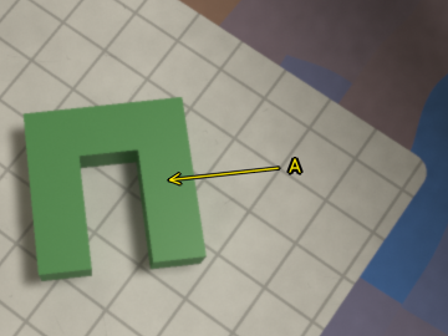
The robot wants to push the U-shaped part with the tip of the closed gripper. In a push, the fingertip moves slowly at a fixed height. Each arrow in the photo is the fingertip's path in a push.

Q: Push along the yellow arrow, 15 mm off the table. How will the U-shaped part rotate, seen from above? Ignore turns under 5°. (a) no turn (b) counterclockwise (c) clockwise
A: a
